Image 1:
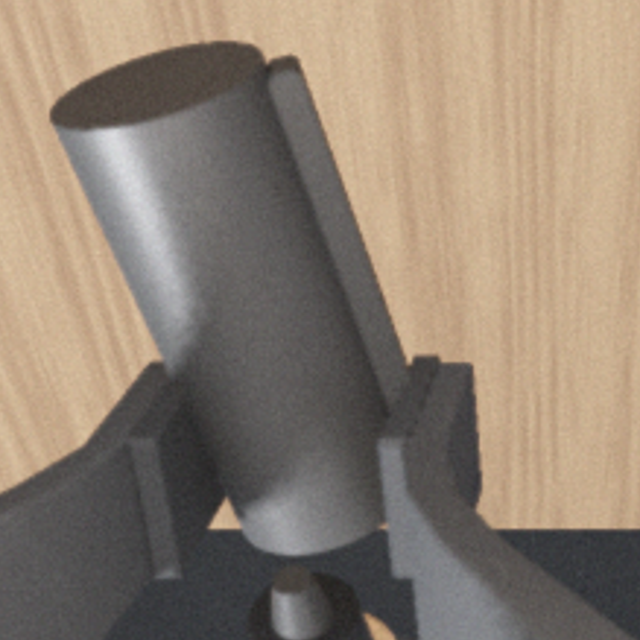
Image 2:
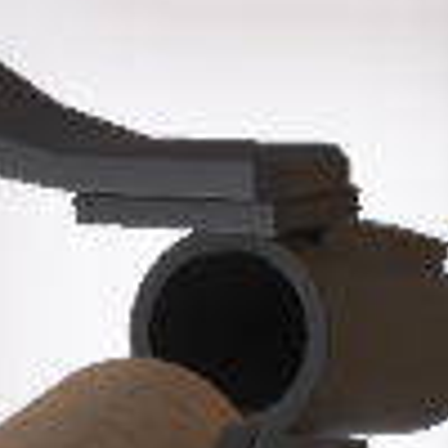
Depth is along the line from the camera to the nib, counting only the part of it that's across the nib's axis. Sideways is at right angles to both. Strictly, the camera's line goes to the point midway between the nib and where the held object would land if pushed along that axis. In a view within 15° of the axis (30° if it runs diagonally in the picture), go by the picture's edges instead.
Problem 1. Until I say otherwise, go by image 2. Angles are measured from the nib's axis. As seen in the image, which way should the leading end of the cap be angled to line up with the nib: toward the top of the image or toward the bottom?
bottom
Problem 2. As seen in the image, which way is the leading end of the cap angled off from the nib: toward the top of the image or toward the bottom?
top
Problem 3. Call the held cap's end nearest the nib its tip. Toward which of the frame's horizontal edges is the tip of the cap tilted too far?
Toward the top edge
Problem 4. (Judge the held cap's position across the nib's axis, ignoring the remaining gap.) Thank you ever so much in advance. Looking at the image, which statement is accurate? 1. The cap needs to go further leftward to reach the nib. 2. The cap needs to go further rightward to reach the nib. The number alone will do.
1
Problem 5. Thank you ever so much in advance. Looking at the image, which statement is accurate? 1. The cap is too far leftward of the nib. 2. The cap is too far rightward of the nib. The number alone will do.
2
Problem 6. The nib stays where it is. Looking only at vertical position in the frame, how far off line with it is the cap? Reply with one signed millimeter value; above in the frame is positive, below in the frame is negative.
+5.2 mm
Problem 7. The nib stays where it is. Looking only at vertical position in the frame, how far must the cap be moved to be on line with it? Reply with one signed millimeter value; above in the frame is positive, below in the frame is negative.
-5.2 mm
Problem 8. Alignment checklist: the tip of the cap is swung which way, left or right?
left
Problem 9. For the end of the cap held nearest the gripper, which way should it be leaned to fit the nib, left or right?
left
